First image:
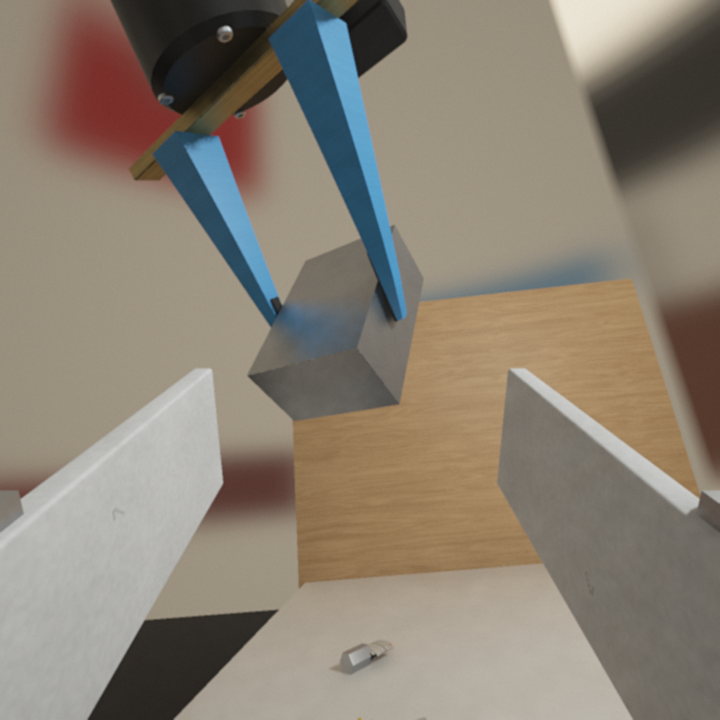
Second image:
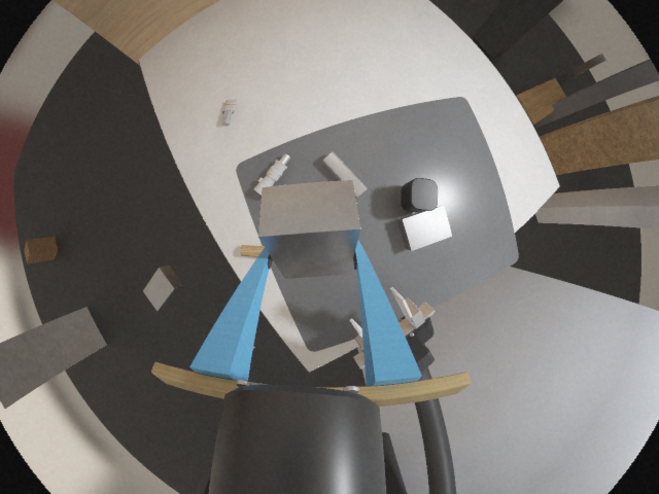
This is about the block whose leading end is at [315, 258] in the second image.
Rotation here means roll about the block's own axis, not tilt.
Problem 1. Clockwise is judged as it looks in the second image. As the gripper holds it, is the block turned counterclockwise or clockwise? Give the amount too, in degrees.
5° counterclockwise
